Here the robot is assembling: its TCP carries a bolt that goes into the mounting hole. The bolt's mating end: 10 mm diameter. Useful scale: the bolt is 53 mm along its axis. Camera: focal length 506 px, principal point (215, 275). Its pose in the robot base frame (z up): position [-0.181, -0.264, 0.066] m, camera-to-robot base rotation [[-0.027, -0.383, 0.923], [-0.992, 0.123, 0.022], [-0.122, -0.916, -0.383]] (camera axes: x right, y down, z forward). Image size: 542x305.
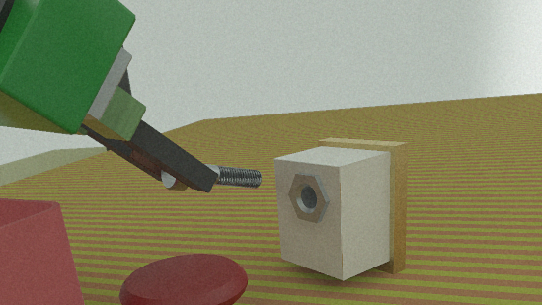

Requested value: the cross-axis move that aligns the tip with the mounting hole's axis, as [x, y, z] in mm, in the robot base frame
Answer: [-31.4, -19.4, -5.7]
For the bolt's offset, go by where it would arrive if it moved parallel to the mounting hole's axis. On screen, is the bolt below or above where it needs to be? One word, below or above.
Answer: above
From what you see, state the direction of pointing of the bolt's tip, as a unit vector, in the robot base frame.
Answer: [0.49, -0.82, -0.29]
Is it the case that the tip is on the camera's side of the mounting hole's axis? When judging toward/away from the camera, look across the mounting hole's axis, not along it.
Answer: no
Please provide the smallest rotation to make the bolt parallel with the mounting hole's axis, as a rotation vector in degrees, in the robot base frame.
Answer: [-14, -9, 1]
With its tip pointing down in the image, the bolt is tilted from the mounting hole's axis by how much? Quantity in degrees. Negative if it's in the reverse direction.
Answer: 17
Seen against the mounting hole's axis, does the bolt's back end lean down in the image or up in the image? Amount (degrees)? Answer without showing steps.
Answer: 17 deg up
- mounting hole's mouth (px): (306, 198)
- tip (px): (256, 179)
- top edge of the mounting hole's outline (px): (303, 186)
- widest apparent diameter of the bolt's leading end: 18 px
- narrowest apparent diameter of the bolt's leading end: 11 px
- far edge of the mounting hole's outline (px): (298, 200)
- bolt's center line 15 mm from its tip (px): (233, 176)
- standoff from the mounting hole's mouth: 1.5 mm
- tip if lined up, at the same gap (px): (303, 199)
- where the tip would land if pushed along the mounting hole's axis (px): (258, 178)
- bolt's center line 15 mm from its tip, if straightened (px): (234, 185)
